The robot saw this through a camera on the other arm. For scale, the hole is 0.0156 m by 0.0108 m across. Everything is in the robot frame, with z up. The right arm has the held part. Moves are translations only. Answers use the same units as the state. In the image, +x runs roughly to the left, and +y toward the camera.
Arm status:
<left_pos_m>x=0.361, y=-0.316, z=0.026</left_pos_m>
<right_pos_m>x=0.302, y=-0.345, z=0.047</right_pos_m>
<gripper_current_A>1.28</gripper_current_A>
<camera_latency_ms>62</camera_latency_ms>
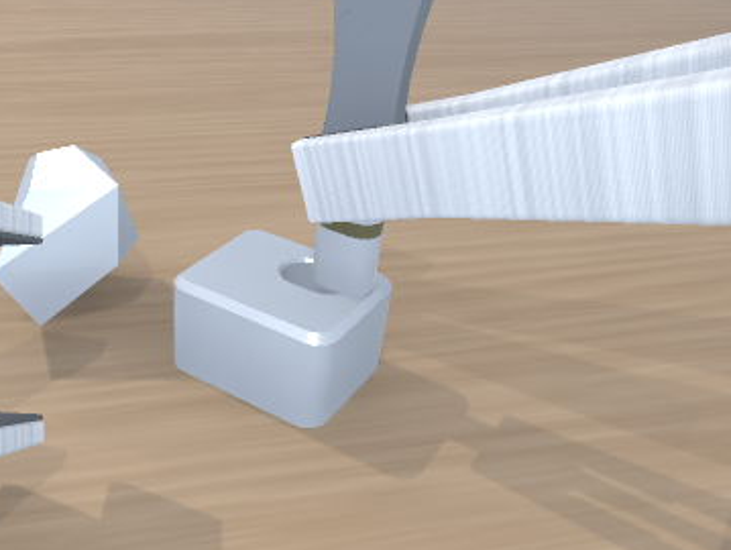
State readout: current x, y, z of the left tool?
x=0.361, y=-0.316, z=0.026

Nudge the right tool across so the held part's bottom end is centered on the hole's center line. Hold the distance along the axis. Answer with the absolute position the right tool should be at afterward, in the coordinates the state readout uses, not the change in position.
x=0.307, y=-0.348, z=0.047

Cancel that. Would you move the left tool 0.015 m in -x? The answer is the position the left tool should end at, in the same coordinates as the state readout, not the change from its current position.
x=0.346, y=-0.316, z=0.026
